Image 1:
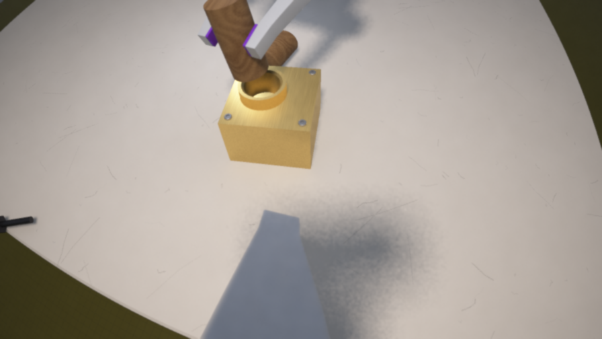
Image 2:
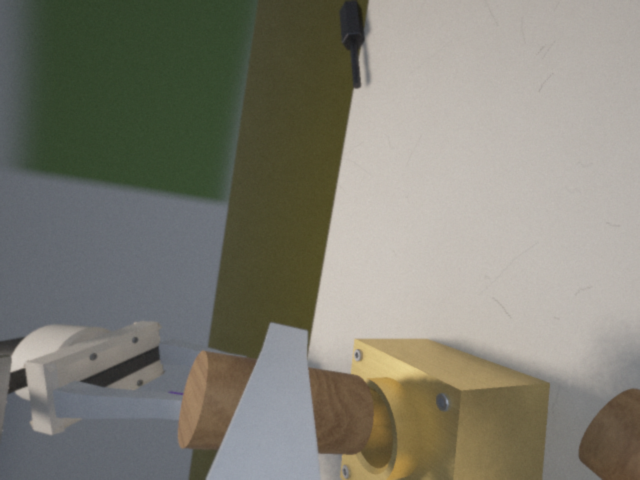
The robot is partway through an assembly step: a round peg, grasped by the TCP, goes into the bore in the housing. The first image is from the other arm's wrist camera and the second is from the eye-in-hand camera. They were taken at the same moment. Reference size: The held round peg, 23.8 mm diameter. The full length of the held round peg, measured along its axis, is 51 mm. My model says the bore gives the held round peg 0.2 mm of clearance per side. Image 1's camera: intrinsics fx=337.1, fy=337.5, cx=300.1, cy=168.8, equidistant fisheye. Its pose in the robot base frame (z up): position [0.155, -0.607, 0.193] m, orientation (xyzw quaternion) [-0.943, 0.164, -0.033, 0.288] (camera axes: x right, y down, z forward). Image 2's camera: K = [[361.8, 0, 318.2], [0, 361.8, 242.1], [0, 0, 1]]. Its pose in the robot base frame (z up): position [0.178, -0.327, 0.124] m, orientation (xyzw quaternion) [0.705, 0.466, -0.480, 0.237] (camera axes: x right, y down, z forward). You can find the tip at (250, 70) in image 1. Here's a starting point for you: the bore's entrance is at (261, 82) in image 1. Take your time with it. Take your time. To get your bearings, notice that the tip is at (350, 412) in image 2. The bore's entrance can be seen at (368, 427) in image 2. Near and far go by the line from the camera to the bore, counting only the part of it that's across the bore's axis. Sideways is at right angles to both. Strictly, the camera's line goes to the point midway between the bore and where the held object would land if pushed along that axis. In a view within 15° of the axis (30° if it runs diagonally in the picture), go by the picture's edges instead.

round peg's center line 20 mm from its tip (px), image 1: (240, 44)
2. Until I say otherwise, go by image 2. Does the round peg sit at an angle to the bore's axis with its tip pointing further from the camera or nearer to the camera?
further
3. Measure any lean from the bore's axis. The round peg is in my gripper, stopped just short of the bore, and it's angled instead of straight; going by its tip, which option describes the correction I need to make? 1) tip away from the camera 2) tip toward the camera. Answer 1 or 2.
2
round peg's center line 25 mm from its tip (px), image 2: (281, 405)
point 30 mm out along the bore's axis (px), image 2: (285, 438)
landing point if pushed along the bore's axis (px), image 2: (373, 410)
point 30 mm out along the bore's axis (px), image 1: (255, 45)
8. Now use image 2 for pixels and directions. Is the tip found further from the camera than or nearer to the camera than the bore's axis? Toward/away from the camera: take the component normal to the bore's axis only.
nearer
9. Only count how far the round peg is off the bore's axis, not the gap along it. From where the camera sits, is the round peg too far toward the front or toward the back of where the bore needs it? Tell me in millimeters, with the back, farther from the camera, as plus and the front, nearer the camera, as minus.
-4.8 mm
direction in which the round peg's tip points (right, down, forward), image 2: [0.86, 0.28, 0.43]
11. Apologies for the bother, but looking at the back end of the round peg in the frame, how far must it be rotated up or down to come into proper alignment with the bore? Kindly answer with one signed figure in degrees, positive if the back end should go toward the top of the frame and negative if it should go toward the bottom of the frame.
-8°
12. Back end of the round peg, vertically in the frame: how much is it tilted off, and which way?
8°, up
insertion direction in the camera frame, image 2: [0.90, 0.11, 0.43]
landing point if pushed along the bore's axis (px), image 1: (252, 80)
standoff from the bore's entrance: 8.8 mm
